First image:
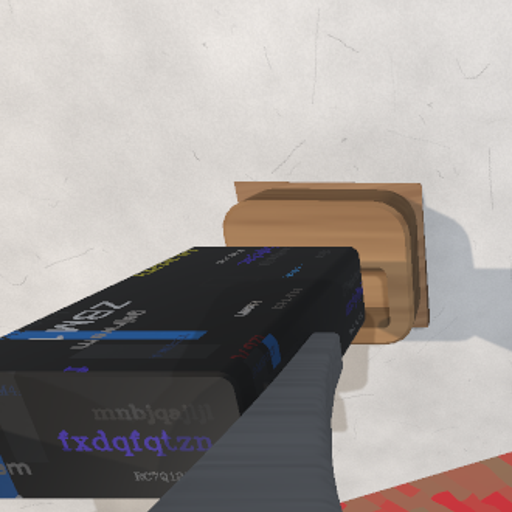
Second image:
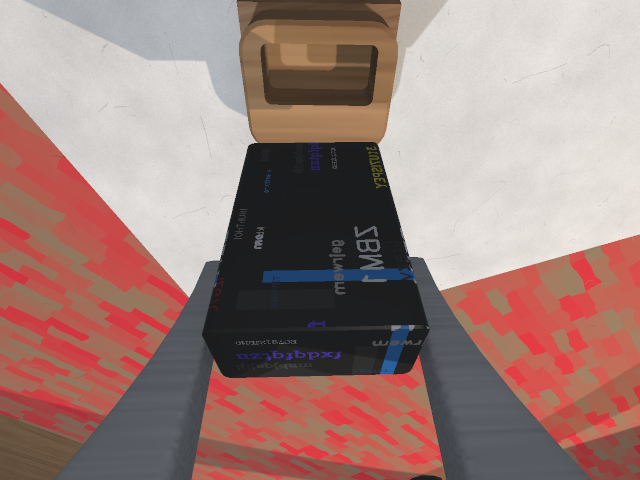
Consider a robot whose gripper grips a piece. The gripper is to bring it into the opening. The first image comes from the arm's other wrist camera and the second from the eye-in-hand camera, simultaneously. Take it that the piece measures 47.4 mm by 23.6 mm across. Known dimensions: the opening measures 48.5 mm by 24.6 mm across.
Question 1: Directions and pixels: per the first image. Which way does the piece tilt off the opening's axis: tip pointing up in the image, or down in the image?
Down
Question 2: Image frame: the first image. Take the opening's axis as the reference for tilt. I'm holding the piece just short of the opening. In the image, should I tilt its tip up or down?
Up
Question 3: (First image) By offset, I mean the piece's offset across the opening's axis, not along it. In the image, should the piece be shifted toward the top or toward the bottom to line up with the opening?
Toward the bottom
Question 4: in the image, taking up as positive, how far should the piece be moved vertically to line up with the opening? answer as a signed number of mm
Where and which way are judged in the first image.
-21 mm
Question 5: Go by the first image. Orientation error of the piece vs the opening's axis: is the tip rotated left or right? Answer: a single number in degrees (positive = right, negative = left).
+1
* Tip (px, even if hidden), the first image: (280, 286)
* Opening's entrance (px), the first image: (323, 298)
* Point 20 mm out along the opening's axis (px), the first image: (307, 320)
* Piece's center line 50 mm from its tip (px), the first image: (183, 367)
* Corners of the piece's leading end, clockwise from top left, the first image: (190, 247), (357, 247), (365, 322), (207, 322)
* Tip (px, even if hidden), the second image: (313, 169)
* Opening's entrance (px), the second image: (319, 76)
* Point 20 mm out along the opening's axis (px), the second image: (318, 93)
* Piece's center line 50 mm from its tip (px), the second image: (315, 272)
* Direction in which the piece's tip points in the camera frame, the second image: [-0.02, -0.72, 0.70]
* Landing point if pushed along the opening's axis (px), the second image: (314, 122)
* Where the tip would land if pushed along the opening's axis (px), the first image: (321, 245)
